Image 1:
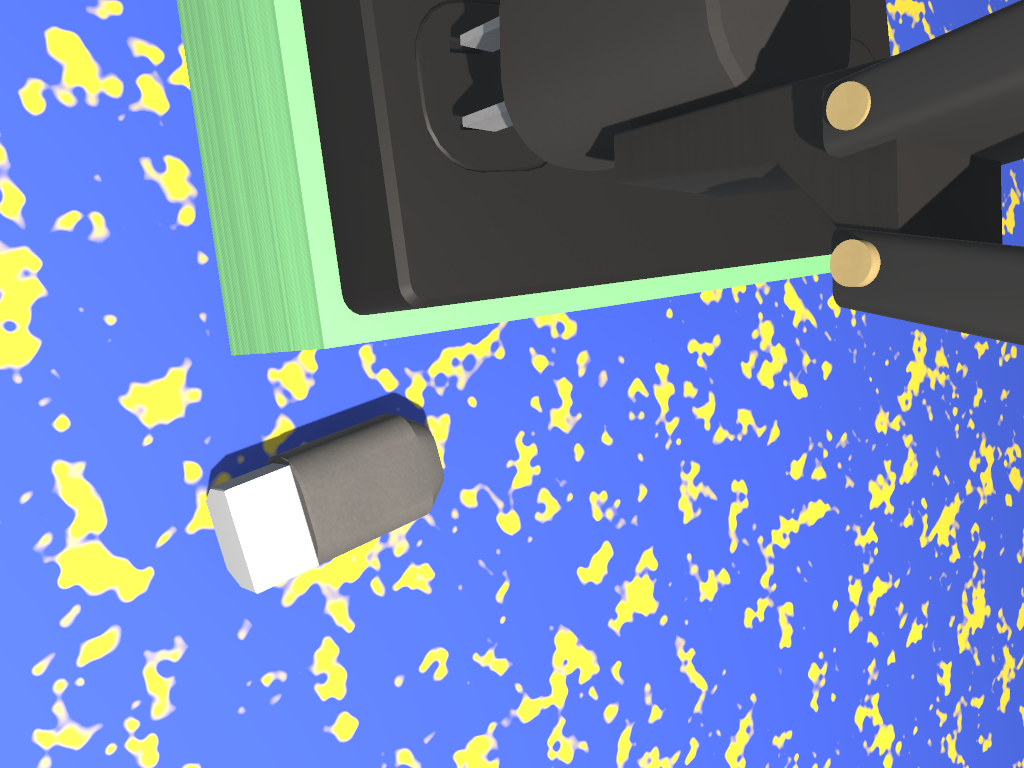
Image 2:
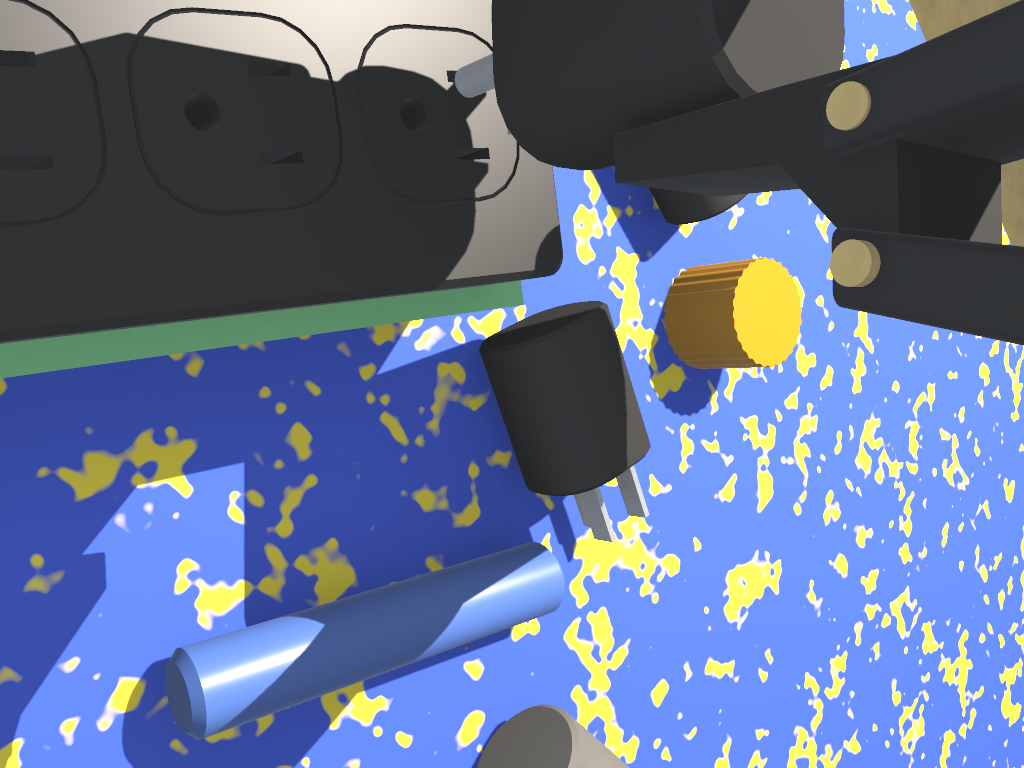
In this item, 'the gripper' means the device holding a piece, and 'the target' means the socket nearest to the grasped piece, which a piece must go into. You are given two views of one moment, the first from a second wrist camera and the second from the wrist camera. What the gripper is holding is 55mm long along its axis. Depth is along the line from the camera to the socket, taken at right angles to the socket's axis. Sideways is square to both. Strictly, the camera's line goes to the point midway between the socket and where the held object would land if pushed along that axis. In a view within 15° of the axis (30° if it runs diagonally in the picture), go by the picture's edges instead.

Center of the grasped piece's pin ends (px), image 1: (502, 89)
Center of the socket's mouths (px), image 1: (494, 87)
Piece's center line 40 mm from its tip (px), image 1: (689, 15)
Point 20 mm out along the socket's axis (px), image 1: (572, 55)
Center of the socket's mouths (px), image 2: (443, 115)
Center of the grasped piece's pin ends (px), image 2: (495, 88)
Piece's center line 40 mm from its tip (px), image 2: (682, 13)
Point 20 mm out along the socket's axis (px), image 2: (519, 85)
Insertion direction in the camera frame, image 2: [-0.61, 0.00, 0.79]
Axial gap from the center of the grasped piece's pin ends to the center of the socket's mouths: 8.0 mm
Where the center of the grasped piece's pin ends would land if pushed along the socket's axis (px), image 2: (466, 100)
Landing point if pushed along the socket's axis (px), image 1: (473, 101)

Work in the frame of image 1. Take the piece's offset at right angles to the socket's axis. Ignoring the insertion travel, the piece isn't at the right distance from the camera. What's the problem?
It's too close to the camera.

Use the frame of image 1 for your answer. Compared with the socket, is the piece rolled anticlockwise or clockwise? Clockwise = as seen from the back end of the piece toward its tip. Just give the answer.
Clockwise

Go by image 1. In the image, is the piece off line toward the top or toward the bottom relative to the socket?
Toward the bottom

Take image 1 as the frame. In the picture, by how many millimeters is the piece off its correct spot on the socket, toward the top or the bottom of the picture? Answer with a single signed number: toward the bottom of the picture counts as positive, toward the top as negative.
+0.8 mm

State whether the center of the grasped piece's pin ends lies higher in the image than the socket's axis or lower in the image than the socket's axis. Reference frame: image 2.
Higher

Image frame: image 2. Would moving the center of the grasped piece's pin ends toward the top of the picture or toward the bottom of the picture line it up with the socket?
Down

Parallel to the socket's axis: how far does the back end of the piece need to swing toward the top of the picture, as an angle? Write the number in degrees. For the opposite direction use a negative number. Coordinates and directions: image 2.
0

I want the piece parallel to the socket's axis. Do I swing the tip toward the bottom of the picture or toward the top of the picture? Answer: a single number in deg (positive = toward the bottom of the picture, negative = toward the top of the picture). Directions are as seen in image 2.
0

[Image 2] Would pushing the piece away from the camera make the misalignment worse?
Yes
